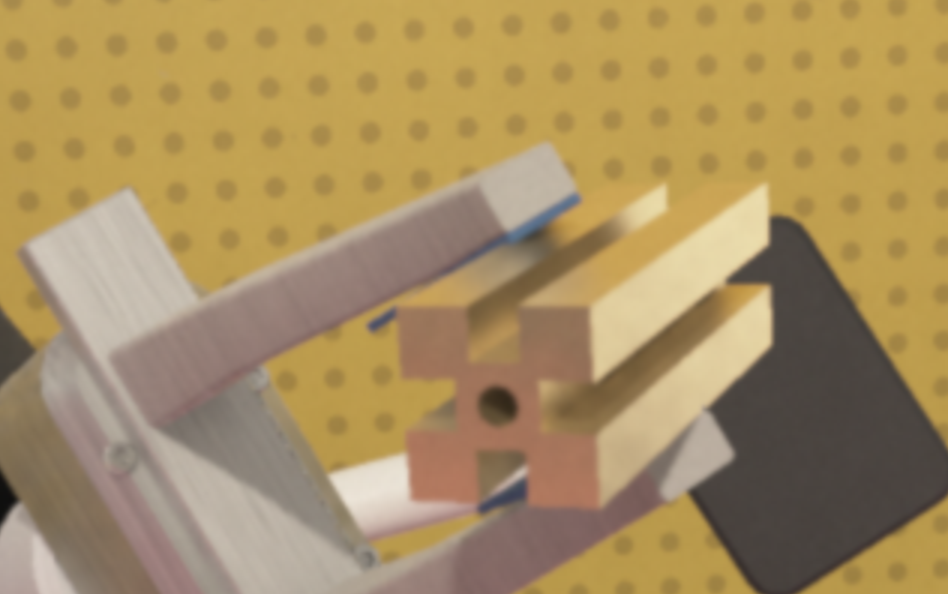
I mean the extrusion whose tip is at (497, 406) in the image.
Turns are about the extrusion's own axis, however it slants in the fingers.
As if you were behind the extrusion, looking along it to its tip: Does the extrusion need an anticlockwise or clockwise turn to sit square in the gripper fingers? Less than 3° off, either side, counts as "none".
Clockwise
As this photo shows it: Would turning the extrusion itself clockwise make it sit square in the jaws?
No
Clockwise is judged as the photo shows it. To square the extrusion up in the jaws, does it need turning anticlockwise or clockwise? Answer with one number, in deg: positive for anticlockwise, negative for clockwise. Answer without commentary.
29
